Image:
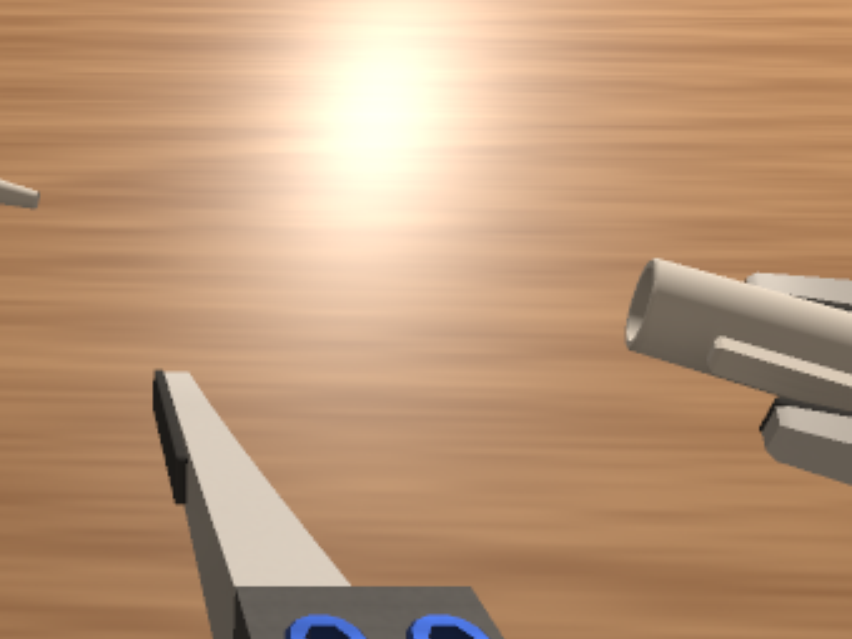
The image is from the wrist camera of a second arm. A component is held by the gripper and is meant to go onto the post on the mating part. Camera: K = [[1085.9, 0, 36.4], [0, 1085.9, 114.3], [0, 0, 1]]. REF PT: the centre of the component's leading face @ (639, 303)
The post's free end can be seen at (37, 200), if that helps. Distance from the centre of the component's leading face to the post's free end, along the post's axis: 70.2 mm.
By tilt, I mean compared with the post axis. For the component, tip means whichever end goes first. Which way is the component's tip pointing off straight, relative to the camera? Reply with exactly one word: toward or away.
away
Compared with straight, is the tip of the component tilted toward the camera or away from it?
The tip is tilted 5° away from the camera.
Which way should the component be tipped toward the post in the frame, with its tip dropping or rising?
dropping
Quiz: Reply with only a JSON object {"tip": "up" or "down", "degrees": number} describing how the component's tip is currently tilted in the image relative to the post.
{"tip": "up", "degrees": 4}
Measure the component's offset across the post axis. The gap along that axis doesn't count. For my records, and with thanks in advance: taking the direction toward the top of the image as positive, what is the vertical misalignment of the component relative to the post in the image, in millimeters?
+4.0 mm
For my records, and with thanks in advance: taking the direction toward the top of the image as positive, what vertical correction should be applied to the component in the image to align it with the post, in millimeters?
-4.0 mm
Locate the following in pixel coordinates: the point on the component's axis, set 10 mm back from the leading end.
(739, 332)
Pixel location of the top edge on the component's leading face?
(652, 257)
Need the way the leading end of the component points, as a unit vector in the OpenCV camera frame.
[-0.90, -0.26, 0.34]
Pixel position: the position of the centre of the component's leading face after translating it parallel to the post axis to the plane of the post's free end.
(49, 171)
